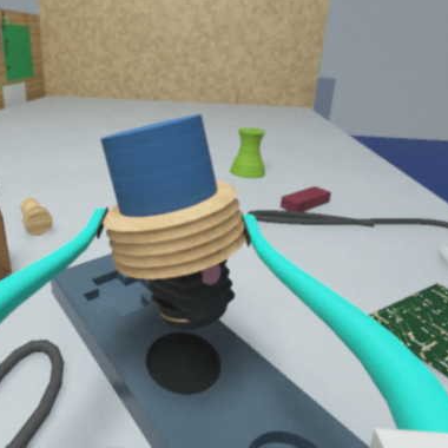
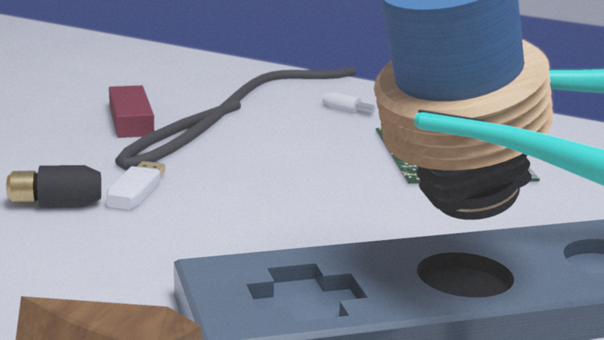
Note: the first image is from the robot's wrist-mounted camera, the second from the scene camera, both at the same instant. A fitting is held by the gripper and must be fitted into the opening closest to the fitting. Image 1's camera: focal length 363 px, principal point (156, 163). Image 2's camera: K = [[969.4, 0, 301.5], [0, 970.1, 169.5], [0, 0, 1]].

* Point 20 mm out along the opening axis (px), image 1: (185, 326)
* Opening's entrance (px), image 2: (465, 273)
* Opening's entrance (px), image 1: (183, 360)
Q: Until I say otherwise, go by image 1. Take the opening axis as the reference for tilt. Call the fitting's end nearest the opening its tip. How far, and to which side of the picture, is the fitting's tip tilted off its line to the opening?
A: 16° to the right
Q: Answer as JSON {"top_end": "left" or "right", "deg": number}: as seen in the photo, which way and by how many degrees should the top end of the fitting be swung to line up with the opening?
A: {"top_end": "right", "deg": 16}
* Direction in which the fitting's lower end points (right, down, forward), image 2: [0.21, 0.83, 0.52]
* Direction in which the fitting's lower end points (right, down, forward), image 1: [0.23, 0.96, 0.14]
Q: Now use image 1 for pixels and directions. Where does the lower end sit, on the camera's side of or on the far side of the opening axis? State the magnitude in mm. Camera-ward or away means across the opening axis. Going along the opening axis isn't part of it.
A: 0 mm
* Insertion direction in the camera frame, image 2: [-0.04, 0.93, 0.37]
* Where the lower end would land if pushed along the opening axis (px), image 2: (468, 269)
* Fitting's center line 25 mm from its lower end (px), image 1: (182, 256)
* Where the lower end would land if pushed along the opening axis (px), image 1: (191, 361)
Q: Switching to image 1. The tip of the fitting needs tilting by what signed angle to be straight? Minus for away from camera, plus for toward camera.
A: -8°
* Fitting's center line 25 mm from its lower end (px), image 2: (468, 136)
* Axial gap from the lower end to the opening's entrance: 30 mm
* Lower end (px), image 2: (476, 195)
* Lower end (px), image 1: (194, 308)
